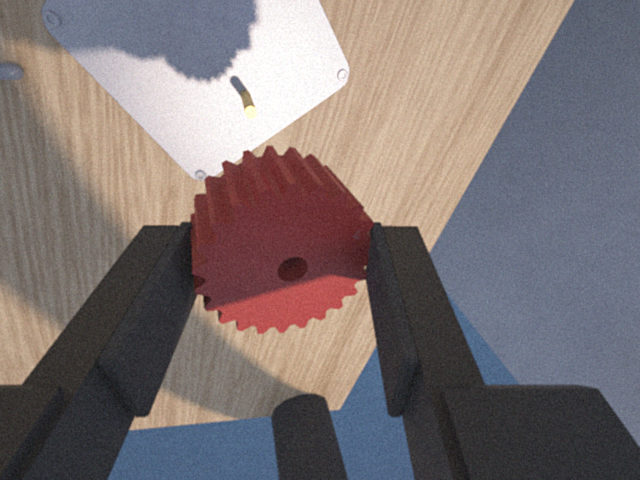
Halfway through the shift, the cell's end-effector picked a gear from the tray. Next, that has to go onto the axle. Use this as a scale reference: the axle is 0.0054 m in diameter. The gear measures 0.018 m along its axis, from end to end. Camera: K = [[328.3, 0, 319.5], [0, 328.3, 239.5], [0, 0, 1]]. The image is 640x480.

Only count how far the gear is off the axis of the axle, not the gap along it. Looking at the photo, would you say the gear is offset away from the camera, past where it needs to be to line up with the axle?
Yes
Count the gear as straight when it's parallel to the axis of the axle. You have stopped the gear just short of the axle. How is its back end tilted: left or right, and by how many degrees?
Right, 4°
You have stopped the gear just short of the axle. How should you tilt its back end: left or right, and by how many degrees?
Left, 4°
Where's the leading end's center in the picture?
(272, 220)
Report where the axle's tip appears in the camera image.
(251, 112)
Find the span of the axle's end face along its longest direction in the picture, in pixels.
13
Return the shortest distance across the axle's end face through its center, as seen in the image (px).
12
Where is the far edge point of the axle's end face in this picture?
(252, 119)
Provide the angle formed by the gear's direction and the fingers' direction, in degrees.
19
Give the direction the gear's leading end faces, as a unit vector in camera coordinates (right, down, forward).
[-0.32, -0.56, 0.76]
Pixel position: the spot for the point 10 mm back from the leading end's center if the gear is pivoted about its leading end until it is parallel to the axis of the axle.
(278, 246)
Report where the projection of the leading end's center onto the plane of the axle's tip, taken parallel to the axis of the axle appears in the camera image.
(245, 116)
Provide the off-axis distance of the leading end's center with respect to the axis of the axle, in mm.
3
